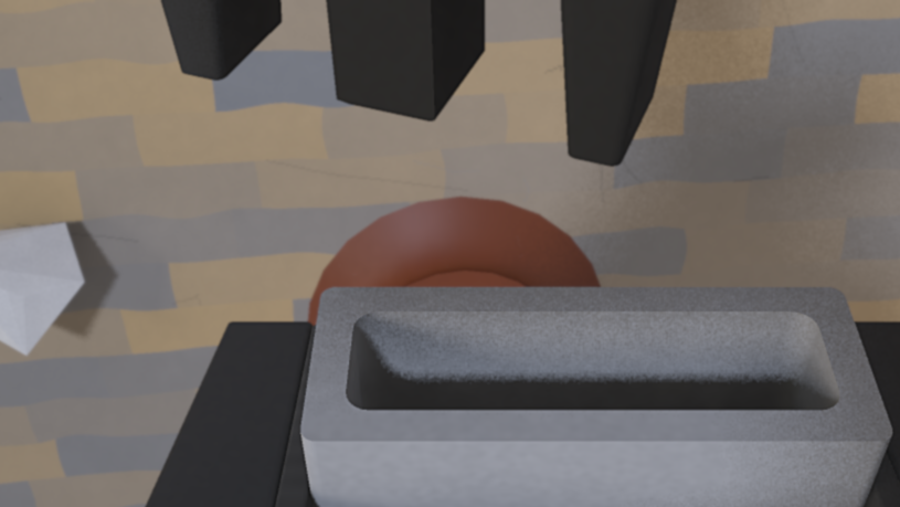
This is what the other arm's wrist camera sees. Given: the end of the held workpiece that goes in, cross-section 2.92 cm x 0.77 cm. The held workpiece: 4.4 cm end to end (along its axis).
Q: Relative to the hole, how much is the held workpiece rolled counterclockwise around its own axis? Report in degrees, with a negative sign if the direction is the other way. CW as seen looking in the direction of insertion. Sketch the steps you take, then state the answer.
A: Across its tip, its midline runs from (211, 40) to (638, 128)
Matched to the hole, that would run from (182, 82) to (644, 81)
So it's rolled about 21° clockwise
Final answer: -21
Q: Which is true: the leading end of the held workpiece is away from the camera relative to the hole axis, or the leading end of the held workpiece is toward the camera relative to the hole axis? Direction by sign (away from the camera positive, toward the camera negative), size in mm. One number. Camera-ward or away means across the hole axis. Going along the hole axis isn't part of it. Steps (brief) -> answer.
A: Tip at (413, 81), hole at (589, 358)
Gap along the axis ≈ 16.1 mm
Pushed straight in, it lands at (422, 290)
Its miss has a component of 64.6 px away from the camera
Scale that way ≈ 10.85 px/mm
Offset = 64.6 / 10.85 = 6.0 mm
Final answer: 6.0
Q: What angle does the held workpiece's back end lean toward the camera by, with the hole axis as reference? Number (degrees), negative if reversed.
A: 0
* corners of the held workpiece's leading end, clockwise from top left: (177, 72), (244, 10), (656, 91), (619, 168)
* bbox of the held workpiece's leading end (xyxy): [177, 10, 656, 168]
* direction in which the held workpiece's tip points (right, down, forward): [0.00, 0.73, 0.68]
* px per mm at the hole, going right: 16.0
